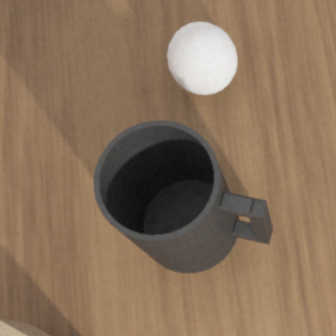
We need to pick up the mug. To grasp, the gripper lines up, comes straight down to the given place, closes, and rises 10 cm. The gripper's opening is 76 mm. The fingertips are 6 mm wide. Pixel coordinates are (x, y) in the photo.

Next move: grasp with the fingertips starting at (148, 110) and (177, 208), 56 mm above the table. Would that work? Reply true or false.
true
